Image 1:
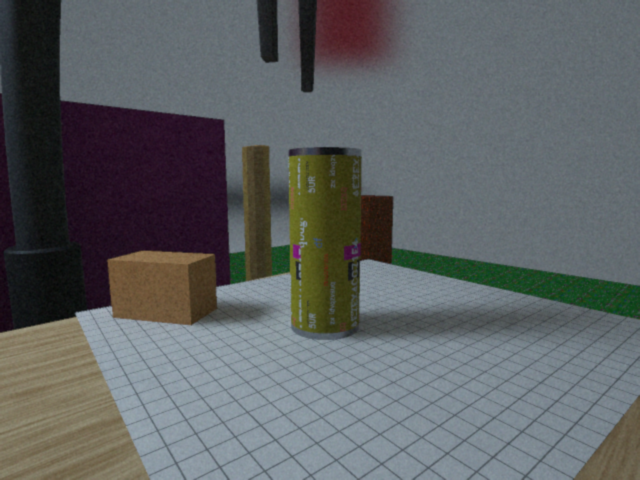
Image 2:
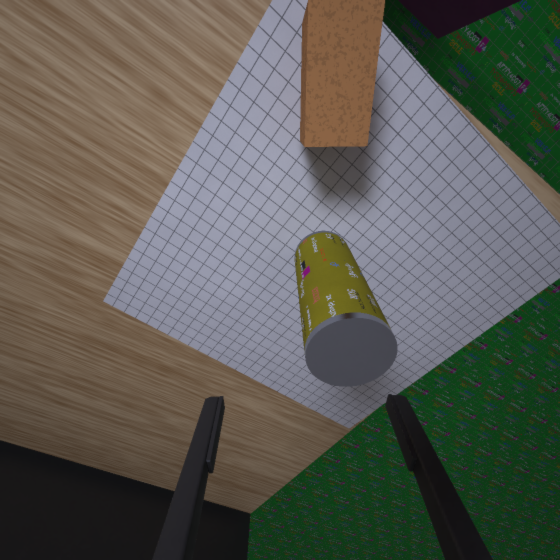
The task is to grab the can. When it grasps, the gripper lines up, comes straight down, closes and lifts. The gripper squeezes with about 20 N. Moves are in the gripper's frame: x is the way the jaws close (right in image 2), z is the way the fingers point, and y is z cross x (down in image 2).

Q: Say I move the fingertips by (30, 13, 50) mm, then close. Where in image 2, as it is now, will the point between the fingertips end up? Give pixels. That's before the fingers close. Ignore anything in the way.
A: (347, 343)

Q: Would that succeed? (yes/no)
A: yes
